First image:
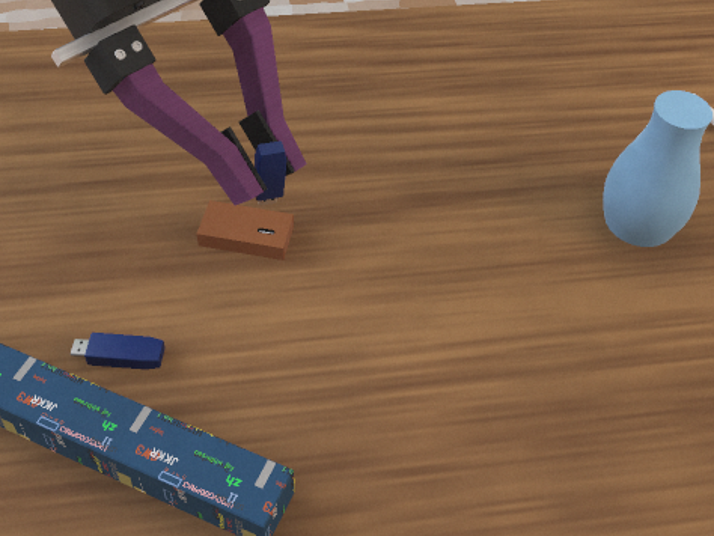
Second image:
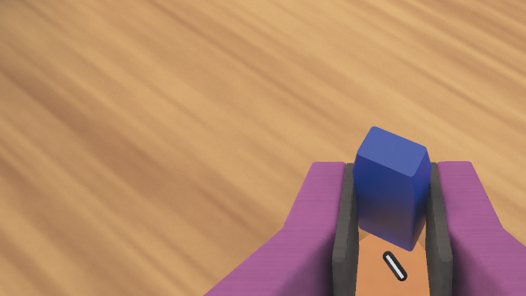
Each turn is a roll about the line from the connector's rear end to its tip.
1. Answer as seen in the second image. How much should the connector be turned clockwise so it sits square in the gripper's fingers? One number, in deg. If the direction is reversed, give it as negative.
-26
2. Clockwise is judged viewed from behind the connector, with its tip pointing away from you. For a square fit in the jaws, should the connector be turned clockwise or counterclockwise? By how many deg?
26° counterclockwise
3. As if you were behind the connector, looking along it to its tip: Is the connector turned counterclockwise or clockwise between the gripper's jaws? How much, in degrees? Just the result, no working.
26° clockwise
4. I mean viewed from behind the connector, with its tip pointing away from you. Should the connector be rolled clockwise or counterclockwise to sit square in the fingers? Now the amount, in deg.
26° counterclockwise
